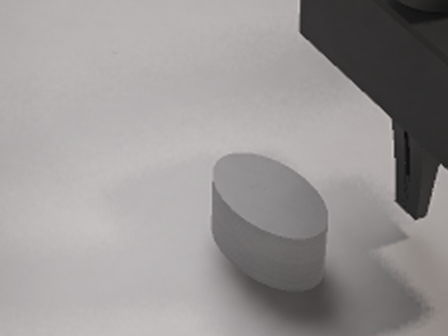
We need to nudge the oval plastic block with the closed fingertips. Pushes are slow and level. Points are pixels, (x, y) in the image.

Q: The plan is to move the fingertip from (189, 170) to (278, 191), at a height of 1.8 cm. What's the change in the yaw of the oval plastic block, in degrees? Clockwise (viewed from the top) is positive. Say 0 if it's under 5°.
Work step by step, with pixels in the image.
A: In the image, it goes mostly right.
The center of mass is at (268, 221).
The push's line passes above the center of mass.
Pushing right, above the center of mass, turns it clockwise.
Answer: 33
